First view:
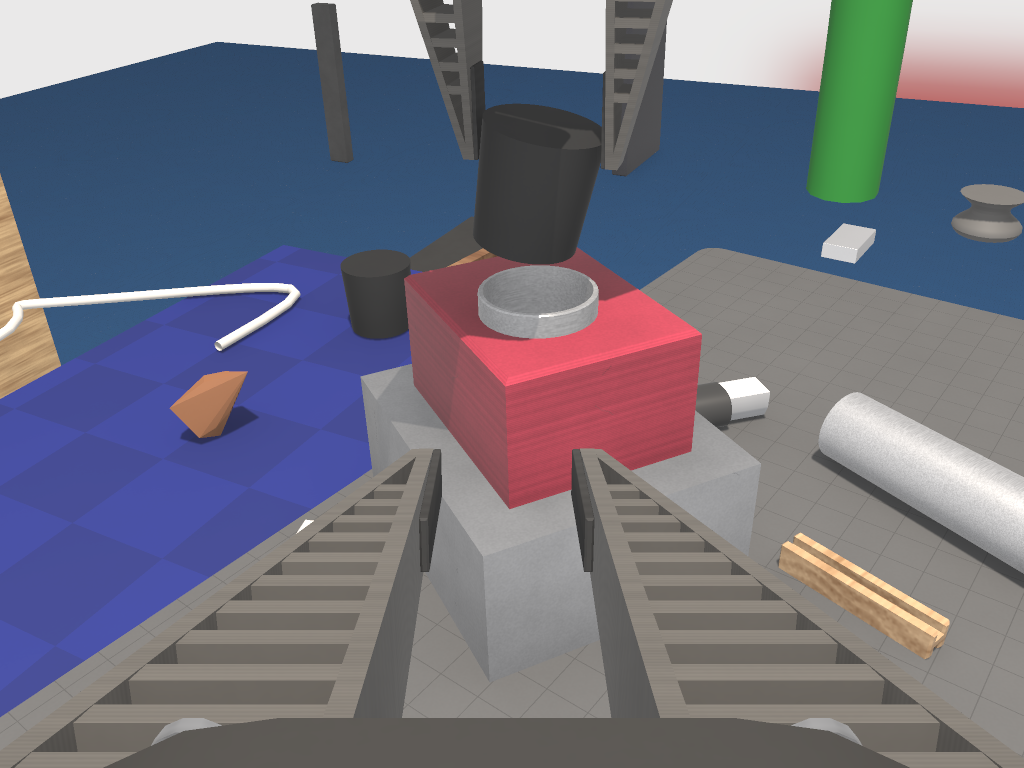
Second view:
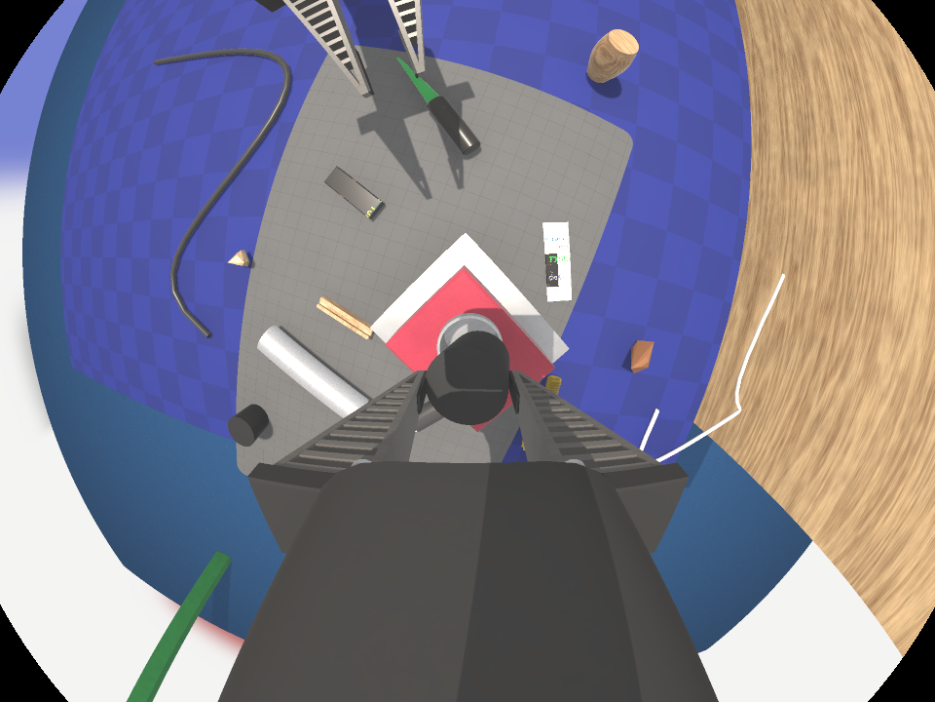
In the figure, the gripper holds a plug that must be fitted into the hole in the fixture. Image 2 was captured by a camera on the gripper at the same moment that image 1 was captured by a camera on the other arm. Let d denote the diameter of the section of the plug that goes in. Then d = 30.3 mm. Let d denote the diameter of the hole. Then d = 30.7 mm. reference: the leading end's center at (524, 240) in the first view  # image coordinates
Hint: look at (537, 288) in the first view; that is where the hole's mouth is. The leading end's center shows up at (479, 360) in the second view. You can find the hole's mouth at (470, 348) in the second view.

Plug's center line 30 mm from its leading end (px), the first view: (544, 132)
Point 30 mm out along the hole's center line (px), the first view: (536, 183)
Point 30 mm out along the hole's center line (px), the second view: (470, 369)
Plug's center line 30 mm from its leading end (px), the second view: (466, 386)
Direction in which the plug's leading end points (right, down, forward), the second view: [0.19, -0.29, 0.94]
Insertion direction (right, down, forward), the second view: [0.00, -0.29, 0.96]
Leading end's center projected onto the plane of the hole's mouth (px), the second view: (478, 351)
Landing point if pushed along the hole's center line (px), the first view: (525, 284)
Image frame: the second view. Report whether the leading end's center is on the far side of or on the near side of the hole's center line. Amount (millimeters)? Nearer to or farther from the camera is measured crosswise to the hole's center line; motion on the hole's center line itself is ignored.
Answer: Far side, 2.1 mm
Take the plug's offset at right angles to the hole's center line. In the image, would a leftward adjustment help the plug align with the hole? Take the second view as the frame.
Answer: Yes
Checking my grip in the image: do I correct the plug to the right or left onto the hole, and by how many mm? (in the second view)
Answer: Left, 4.0 mm
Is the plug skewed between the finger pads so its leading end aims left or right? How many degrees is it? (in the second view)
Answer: Right, 11 deg
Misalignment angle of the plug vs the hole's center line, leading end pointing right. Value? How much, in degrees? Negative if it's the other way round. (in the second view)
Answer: 11
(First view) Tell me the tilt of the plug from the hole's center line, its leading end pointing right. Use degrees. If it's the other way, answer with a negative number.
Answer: -10
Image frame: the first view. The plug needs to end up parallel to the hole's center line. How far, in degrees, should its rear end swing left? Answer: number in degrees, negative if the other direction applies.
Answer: 10
